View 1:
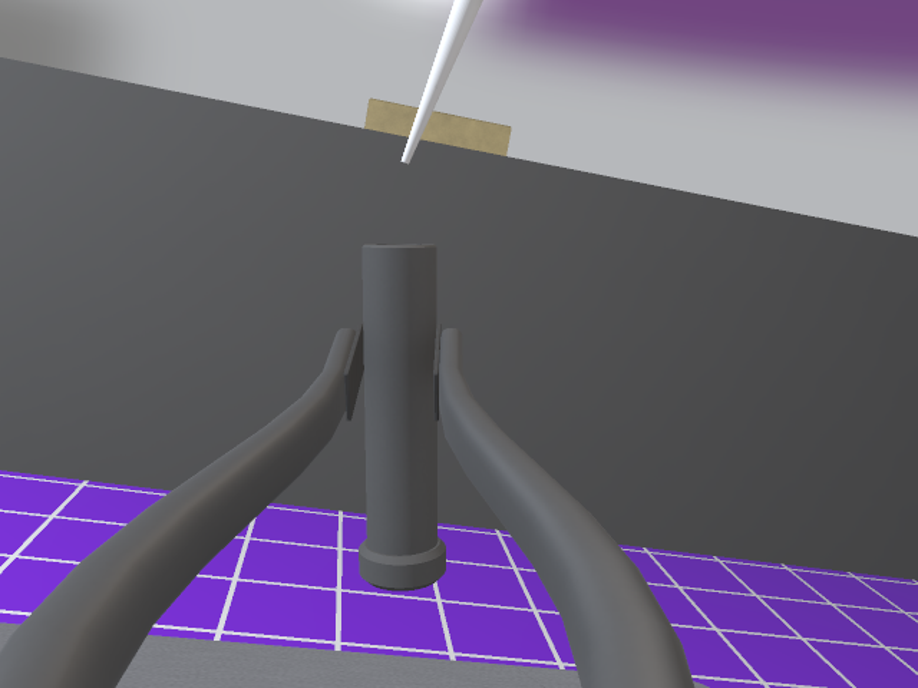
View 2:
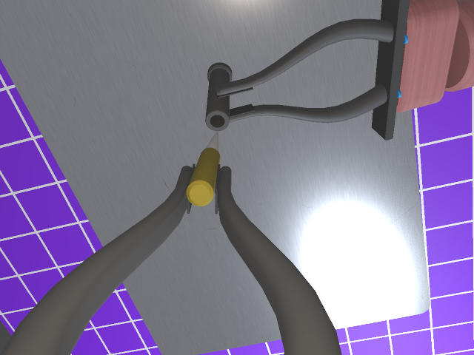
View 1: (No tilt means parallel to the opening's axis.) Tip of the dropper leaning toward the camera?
No
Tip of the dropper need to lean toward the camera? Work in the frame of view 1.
Yes
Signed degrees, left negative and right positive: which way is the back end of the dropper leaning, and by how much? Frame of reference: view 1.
+22°
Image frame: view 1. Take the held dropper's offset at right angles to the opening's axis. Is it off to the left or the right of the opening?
right
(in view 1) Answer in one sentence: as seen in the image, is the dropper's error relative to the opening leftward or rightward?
Its error is rightward.
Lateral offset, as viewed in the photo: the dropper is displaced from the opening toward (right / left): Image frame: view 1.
Right
